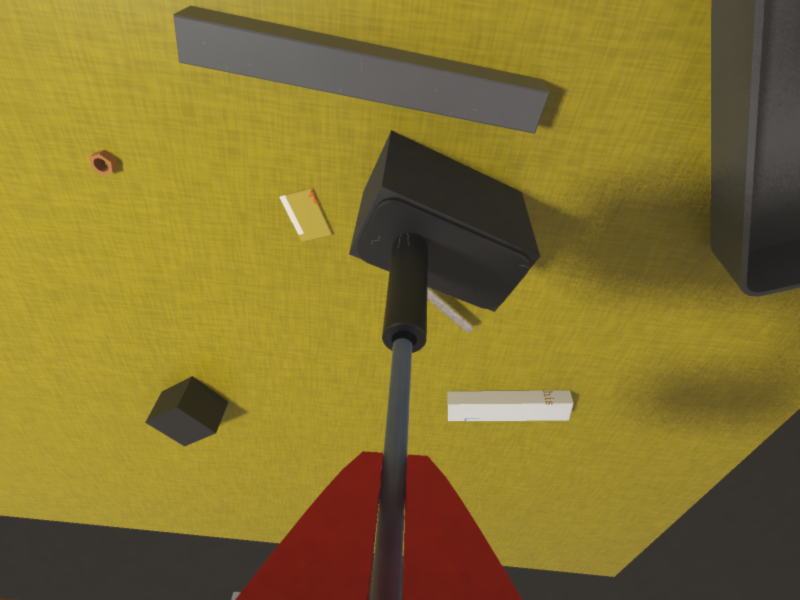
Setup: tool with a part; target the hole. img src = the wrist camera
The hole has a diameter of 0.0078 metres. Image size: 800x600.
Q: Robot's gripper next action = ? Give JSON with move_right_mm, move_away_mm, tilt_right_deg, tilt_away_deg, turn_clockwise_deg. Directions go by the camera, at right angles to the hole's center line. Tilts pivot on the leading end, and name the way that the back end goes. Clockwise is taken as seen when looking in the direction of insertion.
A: {"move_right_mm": 0.4, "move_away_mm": 0.0, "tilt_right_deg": 0, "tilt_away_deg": 0, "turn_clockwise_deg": 0}
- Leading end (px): [402, 345]
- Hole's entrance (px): [404, 339]
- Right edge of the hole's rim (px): [417, 340]
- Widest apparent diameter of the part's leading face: 19 px
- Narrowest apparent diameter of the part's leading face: 13 px
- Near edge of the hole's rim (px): [404, 330]
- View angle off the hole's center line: 45.8°
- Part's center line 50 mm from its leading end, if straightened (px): [391, 508]
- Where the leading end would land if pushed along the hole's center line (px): [403, 339]
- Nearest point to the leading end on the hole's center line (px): [403, 345]
